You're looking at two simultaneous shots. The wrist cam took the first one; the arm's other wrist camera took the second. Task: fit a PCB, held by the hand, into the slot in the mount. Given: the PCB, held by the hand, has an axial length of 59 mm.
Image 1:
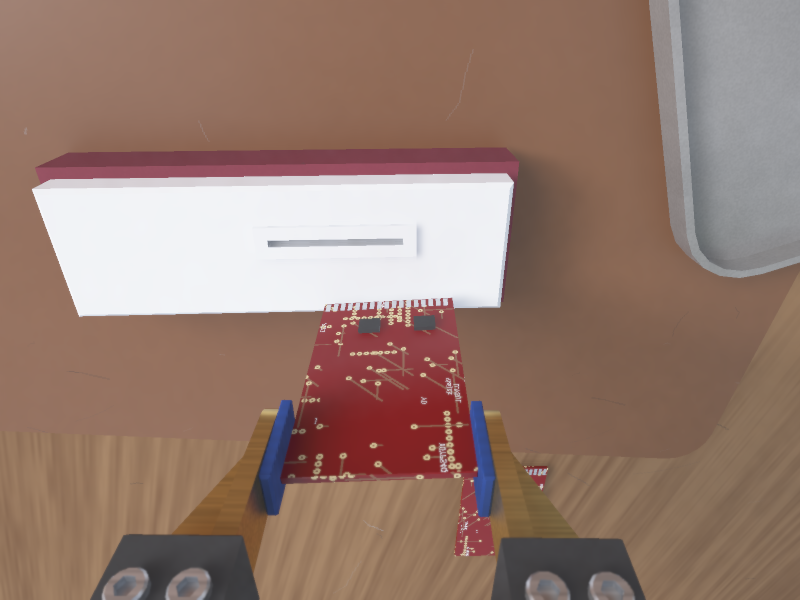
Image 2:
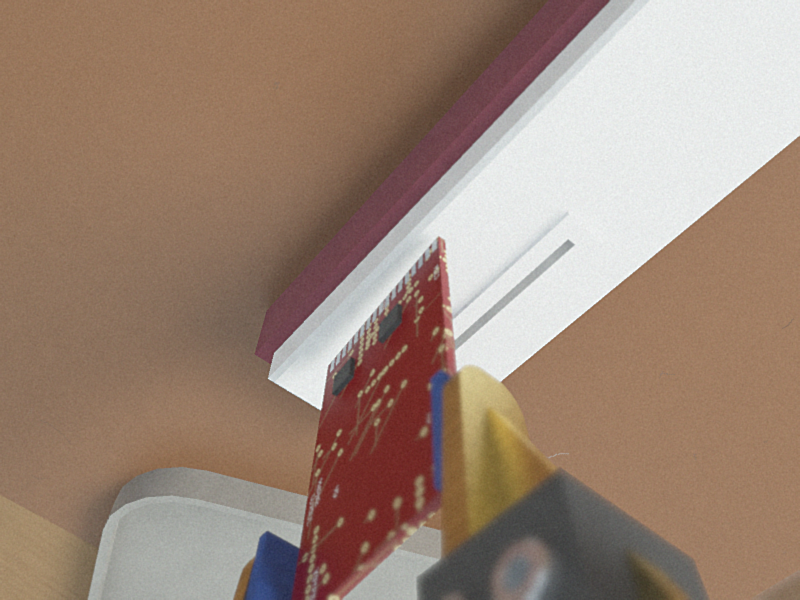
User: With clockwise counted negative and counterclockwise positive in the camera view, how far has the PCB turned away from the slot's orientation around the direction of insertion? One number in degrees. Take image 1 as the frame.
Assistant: +4°
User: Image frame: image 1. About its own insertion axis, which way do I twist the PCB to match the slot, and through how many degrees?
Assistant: Clockwise, through 4 degrees.
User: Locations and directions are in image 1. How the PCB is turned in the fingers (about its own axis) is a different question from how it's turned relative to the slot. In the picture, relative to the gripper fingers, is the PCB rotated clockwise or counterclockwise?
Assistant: It's rotated counterclockwise.
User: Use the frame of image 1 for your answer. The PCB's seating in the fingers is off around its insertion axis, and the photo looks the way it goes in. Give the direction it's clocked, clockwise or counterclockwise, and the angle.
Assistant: counterclockwise, 4°
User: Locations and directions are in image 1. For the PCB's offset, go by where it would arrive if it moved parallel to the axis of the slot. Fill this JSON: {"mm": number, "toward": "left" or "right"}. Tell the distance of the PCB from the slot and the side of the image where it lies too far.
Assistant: {"mm": 15.1, "toward": "right"}
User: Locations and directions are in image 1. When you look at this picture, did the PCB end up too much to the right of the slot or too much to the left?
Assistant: right
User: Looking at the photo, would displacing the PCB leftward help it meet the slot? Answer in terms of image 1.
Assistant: Yes
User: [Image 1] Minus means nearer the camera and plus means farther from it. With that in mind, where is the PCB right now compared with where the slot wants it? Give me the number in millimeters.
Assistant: +16.1 mm
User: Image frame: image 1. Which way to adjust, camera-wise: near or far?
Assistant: Near.
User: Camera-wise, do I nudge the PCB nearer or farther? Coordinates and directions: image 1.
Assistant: nearer
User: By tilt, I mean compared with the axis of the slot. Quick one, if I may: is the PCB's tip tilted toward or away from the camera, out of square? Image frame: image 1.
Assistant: Toward
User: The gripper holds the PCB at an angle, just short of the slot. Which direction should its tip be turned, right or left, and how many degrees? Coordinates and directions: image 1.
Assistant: Left, 3 degrees
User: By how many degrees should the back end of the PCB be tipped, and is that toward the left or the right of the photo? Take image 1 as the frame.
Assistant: 3°, toward the right.
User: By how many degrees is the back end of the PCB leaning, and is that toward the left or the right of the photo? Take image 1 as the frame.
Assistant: 3°, toward the left.
